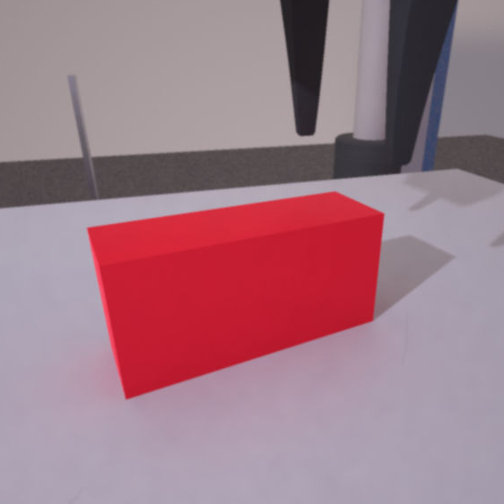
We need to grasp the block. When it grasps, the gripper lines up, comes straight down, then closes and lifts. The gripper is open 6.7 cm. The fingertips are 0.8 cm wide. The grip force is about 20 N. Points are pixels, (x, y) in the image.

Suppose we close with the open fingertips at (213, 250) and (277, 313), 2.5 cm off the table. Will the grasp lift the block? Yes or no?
Yes
